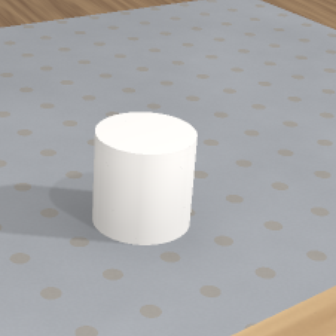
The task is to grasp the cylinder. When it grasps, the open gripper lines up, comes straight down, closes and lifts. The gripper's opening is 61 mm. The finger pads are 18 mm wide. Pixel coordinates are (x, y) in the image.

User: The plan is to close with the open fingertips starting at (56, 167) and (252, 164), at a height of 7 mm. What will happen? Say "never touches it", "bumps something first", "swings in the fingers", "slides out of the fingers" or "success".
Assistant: slides out of the fingers
